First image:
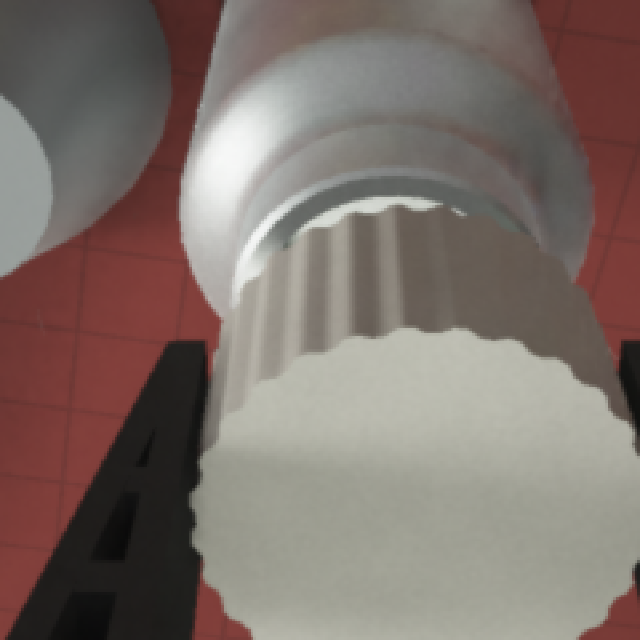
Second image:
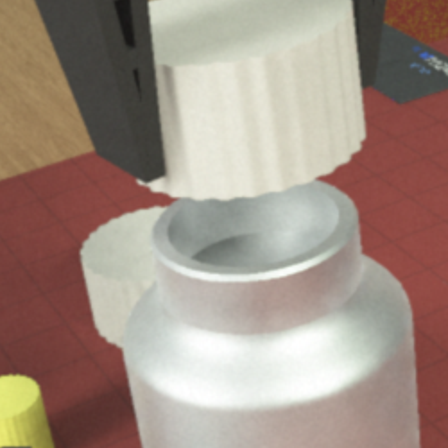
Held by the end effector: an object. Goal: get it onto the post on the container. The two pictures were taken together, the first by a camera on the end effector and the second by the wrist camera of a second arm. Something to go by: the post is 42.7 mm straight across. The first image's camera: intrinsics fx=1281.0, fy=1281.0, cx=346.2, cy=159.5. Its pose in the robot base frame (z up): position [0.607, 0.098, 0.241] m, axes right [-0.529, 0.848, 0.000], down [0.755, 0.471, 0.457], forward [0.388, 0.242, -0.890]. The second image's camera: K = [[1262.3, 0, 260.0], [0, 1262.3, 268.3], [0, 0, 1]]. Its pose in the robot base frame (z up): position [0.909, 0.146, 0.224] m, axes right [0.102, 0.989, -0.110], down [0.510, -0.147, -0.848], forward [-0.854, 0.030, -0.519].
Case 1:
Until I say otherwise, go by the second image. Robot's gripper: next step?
Shift the object 0.6 mm left and 2.0 mm closer to the camera. Then guide it straight on.
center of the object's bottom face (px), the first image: (410, 379)
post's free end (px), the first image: (391, 312)
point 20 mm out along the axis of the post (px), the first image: (397, 407)
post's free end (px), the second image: (252, 221)
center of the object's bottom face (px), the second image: (246, 144)
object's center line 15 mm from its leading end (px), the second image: (235, 73)
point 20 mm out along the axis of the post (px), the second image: (241, 132)
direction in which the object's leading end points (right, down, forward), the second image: [0.14, 0.86, 0.49]
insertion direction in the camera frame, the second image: [0.11, 0.85, 0.52]
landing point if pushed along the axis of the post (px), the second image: (255, 216)
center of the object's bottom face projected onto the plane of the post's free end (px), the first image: (404, 304)
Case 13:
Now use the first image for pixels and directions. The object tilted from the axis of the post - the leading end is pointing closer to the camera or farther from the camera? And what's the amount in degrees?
2.4 degrees farther
